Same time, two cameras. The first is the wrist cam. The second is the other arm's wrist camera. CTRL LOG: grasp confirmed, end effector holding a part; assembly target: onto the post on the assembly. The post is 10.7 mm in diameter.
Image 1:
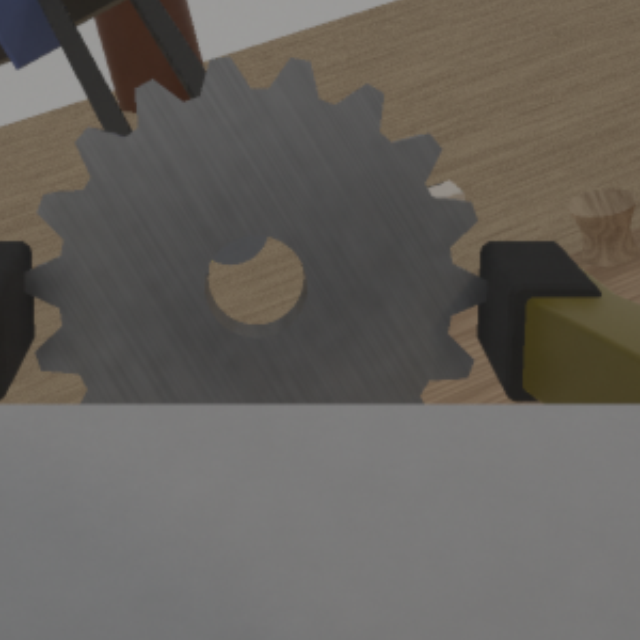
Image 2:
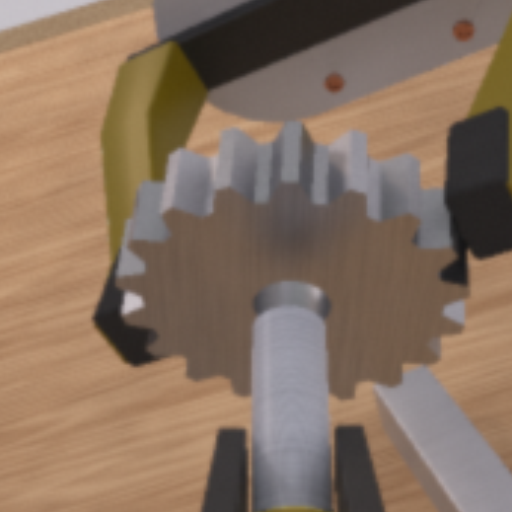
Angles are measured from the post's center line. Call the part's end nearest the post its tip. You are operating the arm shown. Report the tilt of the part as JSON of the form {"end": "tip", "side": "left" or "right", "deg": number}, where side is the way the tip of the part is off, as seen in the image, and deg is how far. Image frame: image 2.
{"end": "tip", "side": "left", "deg": 4}

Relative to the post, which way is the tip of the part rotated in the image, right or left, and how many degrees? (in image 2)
Left, 4 degrees

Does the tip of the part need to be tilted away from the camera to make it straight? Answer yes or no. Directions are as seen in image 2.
no

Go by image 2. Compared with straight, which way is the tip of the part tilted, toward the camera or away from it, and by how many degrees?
Away from the camera, 2°

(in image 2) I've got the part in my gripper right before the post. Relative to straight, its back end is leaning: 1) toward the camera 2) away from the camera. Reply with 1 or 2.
1

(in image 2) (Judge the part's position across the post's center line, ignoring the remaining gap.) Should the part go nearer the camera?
Yes

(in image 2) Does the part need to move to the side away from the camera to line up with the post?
No
